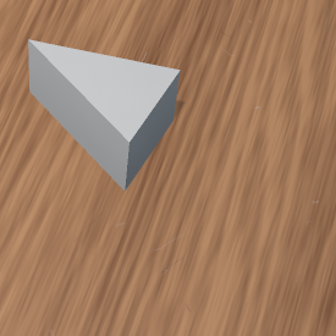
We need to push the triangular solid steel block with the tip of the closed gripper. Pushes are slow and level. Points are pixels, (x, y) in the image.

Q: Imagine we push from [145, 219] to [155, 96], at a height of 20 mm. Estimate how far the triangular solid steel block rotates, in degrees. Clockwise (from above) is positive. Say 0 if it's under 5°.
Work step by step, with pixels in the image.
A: In the image, it goes mostly up.
The center of mass is at [110, 109].
The push's line passes right of the center of mass.
Pushing up, right of the center of mass, turns it counterclockwise.
Answer: -31
